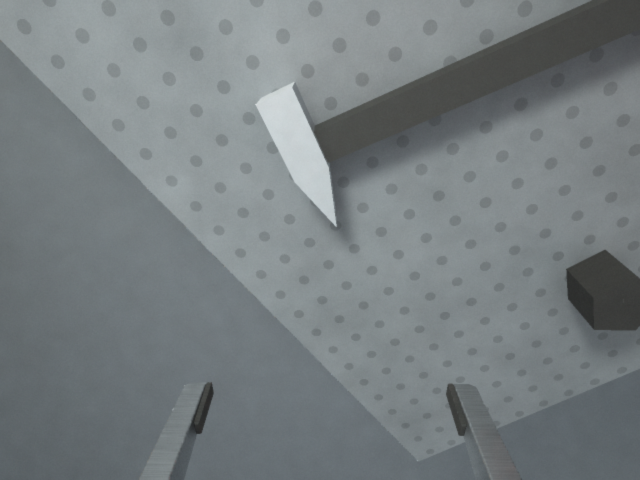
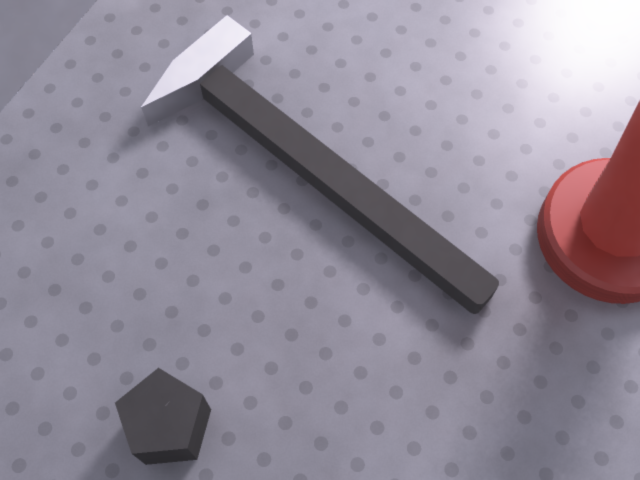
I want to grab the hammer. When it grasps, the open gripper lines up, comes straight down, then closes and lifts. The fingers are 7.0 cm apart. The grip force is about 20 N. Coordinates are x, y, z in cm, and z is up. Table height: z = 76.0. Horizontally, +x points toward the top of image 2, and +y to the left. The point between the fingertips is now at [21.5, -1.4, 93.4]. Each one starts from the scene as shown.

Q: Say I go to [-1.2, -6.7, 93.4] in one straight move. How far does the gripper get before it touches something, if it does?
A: All the way

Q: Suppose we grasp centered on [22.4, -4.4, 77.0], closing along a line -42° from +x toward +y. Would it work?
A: Yes.

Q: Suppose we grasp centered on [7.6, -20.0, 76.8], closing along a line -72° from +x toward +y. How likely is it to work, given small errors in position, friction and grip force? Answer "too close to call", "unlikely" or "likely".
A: unlikely

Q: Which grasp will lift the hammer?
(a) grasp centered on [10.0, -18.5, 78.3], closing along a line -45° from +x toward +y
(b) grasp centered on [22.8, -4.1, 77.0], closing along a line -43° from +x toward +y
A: (b)

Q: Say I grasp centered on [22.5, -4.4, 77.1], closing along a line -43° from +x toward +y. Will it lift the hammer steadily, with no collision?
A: Yes.

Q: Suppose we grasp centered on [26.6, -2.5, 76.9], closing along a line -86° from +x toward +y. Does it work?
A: No.

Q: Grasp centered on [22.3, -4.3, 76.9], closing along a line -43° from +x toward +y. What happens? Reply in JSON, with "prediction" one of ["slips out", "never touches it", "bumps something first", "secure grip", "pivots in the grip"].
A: {"prediction": "secure grip"}

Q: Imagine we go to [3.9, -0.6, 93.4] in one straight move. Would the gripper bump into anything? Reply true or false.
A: false
